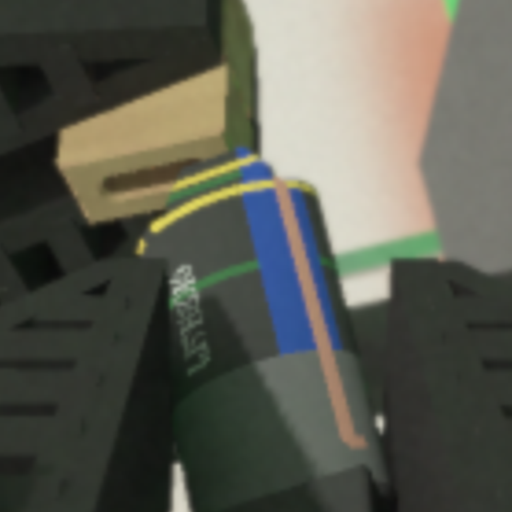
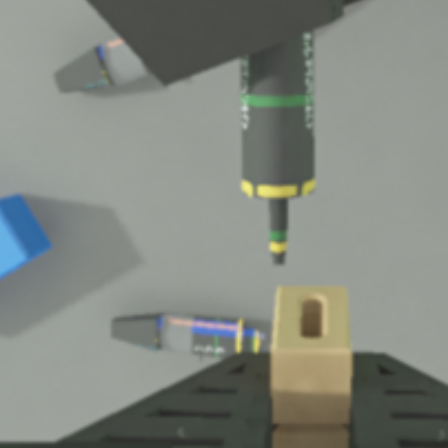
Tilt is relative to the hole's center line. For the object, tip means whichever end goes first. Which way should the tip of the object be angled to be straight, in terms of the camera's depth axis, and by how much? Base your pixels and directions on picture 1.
Toward the camera, 4°
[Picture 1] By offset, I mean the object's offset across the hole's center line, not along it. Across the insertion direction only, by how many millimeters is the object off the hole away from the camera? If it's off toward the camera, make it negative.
-5.7 mm
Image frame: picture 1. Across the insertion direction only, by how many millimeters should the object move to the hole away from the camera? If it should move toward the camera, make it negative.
+5.7 mm
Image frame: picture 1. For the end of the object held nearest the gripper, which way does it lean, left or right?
right
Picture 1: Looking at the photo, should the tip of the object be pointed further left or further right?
It should be pointed further right.
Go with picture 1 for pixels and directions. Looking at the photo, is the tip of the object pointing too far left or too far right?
It's pointing too far left.
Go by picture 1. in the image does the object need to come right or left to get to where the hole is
left
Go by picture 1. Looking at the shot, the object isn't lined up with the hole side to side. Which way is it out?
Right
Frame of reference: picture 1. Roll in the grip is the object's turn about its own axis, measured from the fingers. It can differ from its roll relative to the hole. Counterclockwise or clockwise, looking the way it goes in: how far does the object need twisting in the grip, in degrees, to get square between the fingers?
clockwise, 17 degrees
